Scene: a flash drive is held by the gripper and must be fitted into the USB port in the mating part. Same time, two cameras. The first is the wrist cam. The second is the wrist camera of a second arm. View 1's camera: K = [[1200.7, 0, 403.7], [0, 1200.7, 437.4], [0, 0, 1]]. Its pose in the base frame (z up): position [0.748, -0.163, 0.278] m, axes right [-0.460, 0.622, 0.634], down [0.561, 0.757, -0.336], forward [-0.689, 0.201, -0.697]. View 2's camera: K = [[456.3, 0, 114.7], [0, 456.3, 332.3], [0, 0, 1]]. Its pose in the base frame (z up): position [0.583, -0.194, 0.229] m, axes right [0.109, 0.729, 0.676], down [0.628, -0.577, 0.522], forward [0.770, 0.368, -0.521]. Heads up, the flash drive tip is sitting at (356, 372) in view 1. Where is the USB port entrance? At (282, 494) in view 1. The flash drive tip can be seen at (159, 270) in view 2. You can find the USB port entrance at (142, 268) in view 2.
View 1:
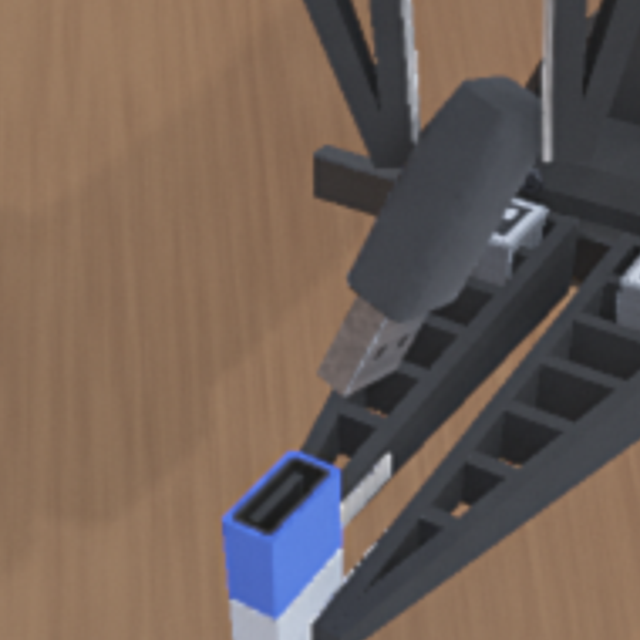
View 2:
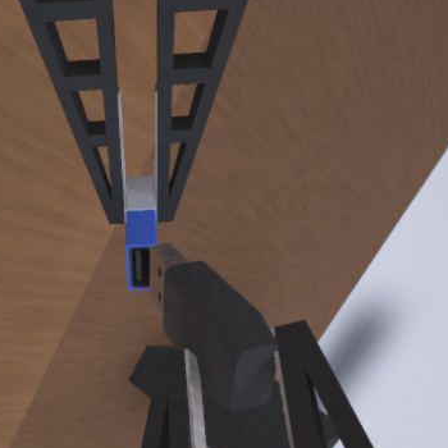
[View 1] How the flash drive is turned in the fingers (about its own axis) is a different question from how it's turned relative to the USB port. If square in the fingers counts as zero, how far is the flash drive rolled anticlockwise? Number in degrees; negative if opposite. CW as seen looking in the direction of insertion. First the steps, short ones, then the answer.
Across its tip, its midline runs from (341, 361) to (370, 384)
Square in the fingers, that would run from (338, 365) to (373, 380)
So it's rolled about 30° clockwise
Answer: -30

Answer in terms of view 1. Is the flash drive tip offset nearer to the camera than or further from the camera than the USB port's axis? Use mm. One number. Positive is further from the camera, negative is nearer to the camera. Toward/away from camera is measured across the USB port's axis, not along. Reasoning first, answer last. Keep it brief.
View 1: tip at (356, 372), USB port at (282, 494)
View 2: tip at (159, 270), USB port at (142, 268)
Let g be the gap along the axis, d the offset away from view 1's camera, and s the offset to the right in view 1
s ≈ 9.0 mm
In view 1 it looks 13.8 mm out along the axis: 0.74 g + 0.68 d - 0.03 s = 13.8
In view 2 it looks 0.6 mm out along the axis: 0.68 g - 0.61 d - 0.41 s = 0.6
Solving: g = 12.6 mm, d = 7.0 mm
Answer: 7.0

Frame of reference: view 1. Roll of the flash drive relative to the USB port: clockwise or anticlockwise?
clockwise

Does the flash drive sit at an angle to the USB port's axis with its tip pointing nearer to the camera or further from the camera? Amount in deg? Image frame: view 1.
nearer, 2°

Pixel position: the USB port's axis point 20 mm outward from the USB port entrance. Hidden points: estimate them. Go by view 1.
(275, 359)

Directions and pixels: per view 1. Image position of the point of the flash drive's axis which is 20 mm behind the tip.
(432, 233)

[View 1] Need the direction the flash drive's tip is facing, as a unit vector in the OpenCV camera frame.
[-0.44, 0.73, 0.52]

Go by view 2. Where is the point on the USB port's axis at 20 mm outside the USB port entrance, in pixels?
(144, 331)

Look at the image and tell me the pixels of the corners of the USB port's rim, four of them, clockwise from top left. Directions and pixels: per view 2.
(131, 249), (151, 248), (152, 285), (133, 286)

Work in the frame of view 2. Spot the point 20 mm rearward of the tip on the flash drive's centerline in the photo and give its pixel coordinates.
(202, 319)

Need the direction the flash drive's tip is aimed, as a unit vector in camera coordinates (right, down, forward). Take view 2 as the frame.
[-0.29, -0.53, 0.80]

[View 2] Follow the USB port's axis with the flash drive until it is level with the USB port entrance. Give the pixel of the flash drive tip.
(157, 231)

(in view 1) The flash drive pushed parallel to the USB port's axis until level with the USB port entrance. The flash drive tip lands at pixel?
(356, 454)

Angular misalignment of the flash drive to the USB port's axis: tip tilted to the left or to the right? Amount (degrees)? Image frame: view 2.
left, 19°
